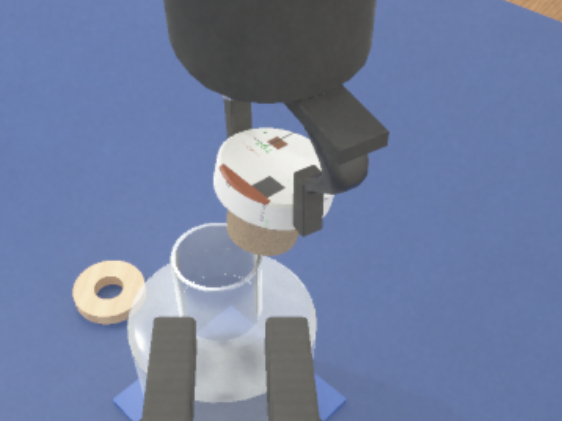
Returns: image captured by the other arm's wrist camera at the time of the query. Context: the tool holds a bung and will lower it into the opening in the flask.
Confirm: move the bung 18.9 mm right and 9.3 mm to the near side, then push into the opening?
No. That move goes the wrong way. Tilt the bung's upper end 11° left and 3° to the near side, pivoting on its leading end. Shift the bung 18.9 mm left and 9.3 mm to the near side. Then push it straight in.
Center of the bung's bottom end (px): x=261, y=229
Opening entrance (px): x=215, y=255
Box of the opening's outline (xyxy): [174, 225, 256, 287]
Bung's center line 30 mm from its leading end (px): x=276, y=172
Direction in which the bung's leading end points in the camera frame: [-0.15, 0.65, 0.74]
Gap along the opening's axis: 3.5 mm
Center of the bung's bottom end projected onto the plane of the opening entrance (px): x=262, y=235
